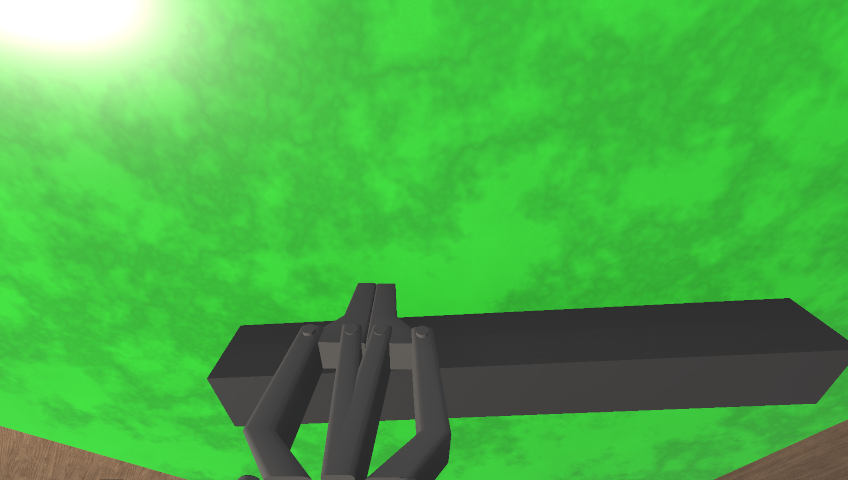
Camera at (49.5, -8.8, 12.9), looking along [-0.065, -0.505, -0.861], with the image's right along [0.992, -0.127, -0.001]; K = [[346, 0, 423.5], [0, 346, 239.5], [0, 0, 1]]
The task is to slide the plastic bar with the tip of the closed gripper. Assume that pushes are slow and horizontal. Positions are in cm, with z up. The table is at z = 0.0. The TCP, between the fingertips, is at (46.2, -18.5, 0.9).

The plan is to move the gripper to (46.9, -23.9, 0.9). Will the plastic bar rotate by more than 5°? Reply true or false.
true
